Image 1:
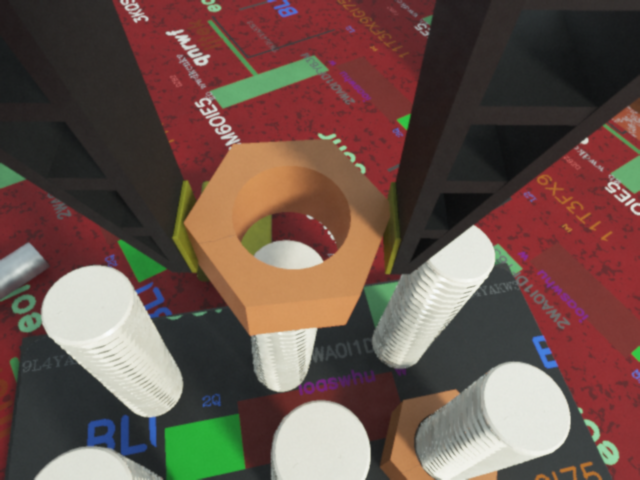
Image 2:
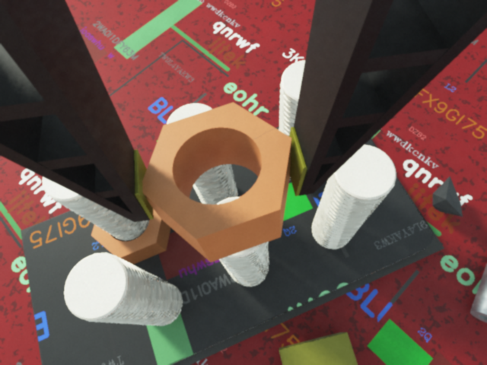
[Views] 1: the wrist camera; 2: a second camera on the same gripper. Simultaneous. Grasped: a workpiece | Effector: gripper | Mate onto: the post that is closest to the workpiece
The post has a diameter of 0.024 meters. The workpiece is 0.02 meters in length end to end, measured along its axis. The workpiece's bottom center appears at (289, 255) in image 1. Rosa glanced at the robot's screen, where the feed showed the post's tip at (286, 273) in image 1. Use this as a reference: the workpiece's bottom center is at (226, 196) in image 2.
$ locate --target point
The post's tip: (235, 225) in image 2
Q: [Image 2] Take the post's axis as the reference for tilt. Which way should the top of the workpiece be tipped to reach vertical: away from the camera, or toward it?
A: toward
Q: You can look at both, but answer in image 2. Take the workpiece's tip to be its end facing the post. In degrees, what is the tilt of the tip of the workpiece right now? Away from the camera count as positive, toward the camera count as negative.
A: -6°
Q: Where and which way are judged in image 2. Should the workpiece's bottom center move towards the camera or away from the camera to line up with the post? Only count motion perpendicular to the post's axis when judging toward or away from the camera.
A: Towards
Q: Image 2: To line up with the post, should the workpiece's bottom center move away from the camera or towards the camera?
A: Towards
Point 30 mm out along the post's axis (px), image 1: (290, 211)
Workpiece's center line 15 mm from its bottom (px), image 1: (291, 226)
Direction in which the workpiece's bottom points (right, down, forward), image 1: [-0.09, 0.45, 0.89]
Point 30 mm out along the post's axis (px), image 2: (225, 197)
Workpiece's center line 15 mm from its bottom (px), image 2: (219, 173)
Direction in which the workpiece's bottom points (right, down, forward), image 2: [0.10, 0.48, 0.87]
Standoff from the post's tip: 18.1 mm
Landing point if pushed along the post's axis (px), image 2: (232, 213)
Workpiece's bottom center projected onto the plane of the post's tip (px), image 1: (286, 288)
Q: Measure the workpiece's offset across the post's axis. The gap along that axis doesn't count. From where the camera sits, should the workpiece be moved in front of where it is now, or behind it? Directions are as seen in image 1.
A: behind
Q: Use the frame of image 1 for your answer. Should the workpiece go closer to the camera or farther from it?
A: Farther
